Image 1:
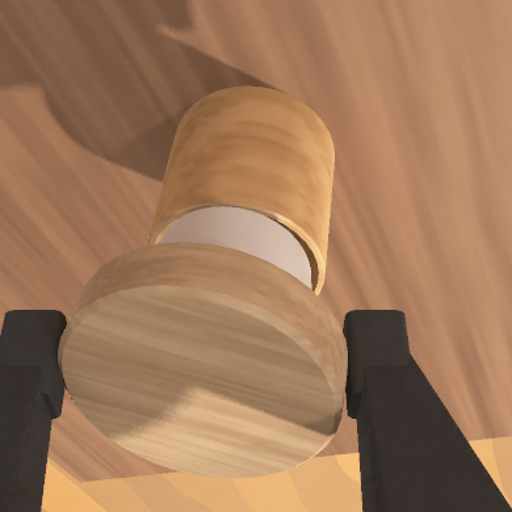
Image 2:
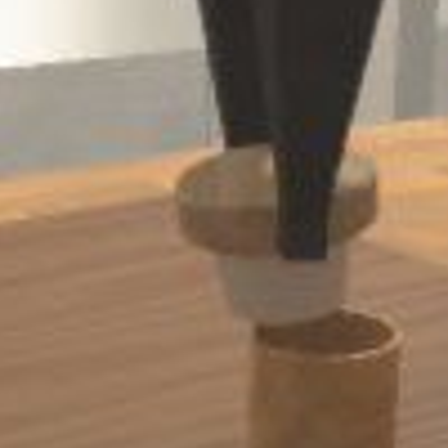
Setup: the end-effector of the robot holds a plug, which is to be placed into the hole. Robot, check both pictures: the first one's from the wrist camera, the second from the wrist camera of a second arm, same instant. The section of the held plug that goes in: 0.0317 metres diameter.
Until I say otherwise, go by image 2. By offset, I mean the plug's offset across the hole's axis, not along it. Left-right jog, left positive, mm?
-9 mm
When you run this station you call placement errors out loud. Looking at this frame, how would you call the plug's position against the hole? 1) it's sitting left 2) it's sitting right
1
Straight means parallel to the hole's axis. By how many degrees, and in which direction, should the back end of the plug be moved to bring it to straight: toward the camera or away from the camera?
5.1°, away from the camera
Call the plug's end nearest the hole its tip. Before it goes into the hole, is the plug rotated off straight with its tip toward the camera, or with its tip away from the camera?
It's rotated with its tip away from the camera.
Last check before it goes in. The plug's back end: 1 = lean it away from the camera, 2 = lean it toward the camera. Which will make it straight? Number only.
1
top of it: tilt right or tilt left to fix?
right
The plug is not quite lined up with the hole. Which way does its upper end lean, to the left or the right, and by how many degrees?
To the left, 5.9°
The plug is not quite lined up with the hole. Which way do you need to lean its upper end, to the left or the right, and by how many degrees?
To the right, 5.9°
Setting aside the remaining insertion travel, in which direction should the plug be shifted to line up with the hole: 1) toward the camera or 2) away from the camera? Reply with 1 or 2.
2
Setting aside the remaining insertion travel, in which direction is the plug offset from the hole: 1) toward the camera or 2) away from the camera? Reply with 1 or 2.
1
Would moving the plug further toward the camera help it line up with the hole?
No
